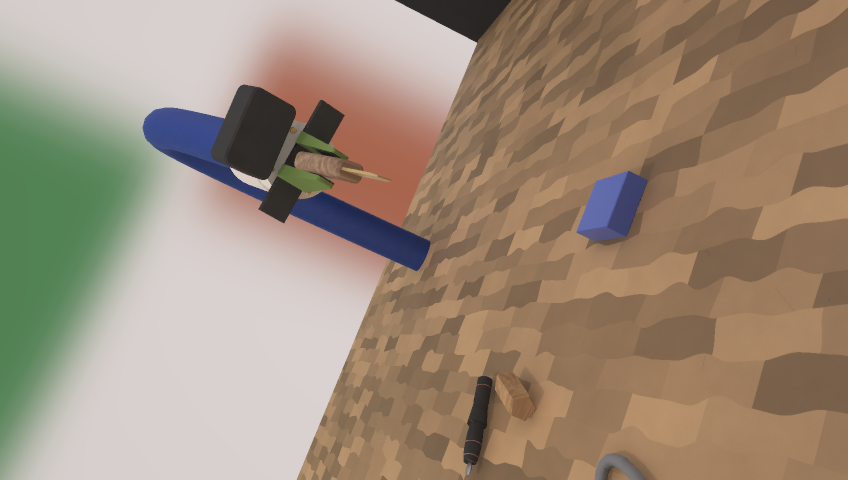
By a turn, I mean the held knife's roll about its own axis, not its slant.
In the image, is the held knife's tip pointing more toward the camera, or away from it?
toward
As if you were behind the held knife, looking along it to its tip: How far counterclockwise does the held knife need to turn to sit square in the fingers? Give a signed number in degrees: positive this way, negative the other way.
13
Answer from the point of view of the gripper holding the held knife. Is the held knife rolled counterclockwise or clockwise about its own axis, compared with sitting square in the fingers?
clockwise
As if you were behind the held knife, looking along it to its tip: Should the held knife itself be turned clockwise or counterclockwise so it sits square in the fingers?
counterclockwise
